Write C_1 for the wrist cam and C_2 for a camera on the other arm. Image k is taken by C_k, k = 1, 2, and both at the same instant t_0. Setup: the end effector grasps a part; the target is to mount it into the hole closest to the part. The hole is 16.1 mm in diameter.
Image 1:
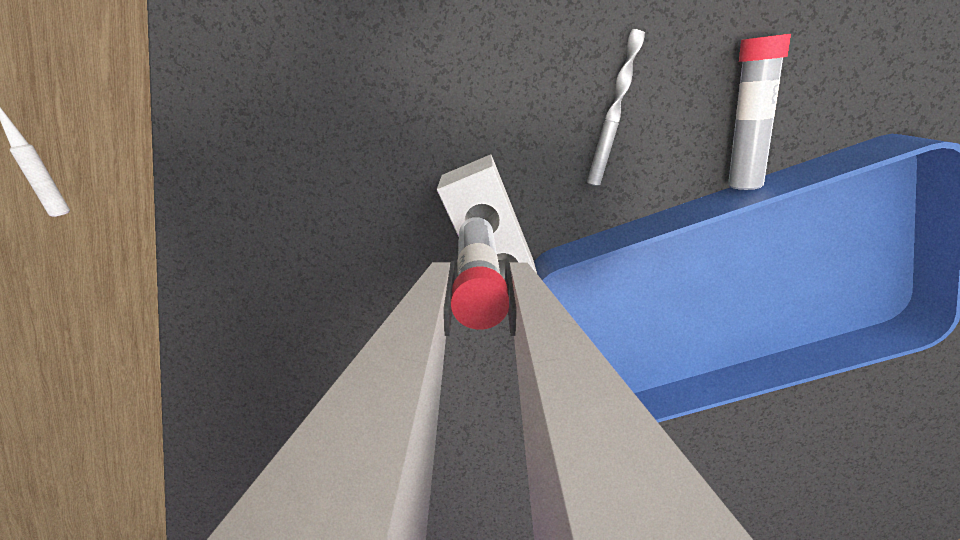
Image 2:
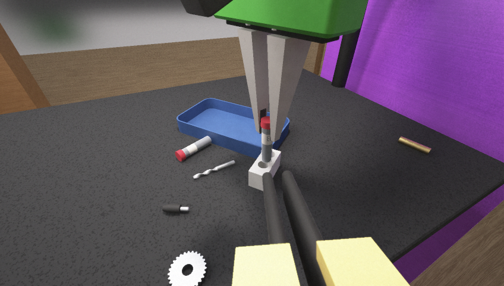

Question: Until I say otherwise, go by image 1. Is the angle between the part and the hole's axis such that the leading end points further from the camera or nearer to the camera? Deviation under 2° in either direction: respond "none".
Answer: none
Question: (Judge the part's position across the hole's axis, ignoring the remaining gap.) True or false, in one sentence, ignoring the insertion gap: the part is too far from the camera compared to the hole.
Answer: True, it is too far from the camera.
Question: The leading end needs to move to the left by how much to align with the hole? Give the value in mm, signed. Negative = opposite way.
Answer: -2.7
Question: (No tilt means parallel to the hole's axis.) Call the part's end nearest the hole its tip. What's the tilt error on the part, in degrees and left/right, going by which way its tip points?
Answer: 2° left
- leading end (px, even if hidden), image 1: (476, 232)
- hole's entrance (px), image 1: (482, 220)
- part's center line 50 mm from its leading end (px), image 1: (479, 282)
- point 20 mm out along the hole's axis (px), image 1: (482, 235)
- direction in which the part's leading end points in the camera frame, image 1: [-0.03, -0.42, 0.91]
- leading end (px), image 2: (266, 160)
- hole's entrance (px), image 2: (263, 164)
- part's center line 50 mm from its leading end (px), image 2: (267, 130)
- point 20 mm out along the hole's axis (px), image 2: (264, 153)
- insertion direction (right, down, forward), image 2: [-0.01, 0.80, 0.60]
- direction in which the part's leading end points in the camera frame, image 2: [0.01, 0.81, 0.58]
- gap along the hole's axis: 8.4 mm
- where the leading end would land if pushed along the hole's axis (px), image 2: (266, 164)
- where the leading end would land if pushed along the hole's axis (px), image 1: (476, 226)
